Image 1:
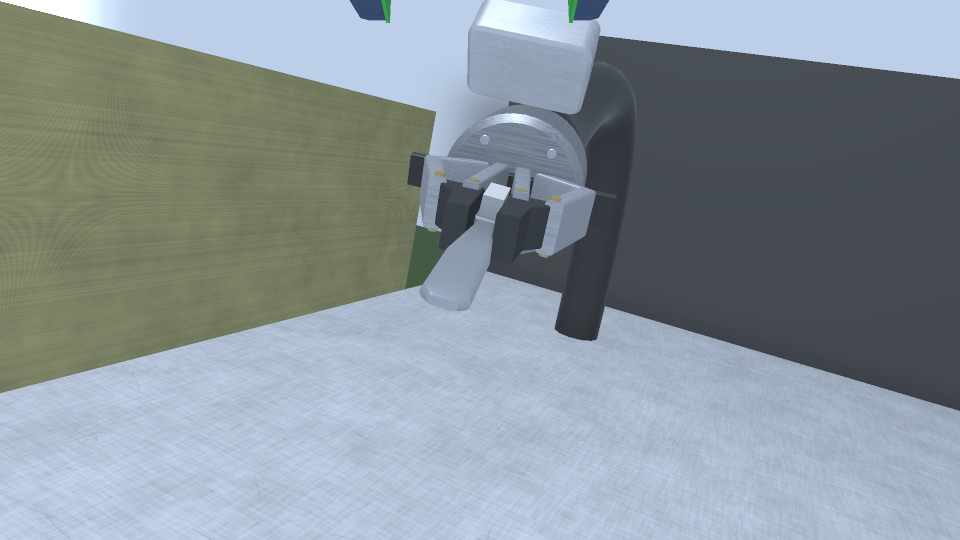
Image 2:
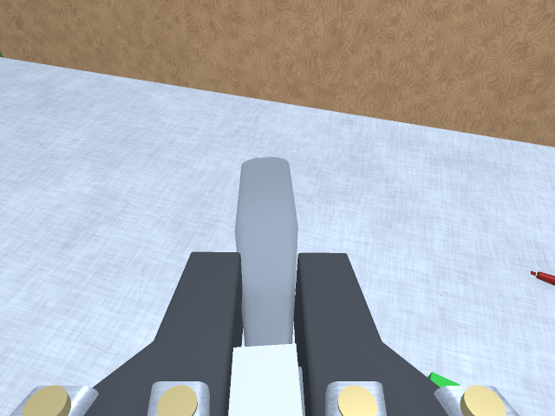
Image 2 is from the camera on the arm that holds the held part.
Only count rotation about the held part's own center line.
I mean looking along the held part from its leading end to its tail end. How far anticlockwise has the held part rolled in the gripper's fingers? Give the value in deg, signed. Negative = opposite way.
-4

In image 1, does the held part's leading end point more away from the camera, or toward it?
toward

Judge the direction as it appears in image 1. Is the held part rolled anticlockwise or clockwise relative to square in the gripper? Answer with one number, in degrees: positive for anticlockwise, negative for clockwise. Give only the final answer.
-4

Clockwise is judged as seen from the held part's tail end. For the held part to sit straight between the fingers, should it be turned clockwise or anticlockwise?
clockwise
